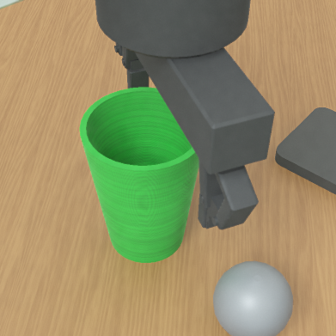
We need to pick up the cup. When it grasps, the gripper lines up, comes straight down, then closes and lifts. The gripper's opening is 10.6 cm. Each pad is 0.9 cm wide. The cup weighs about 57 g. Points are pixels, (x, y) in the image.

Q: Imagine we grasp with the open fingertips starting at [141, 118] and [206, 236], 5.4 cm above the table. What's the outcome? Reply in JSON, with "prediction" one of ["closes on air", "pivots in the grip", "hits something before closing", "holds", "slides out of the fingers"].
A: {"prediction": "holds"}
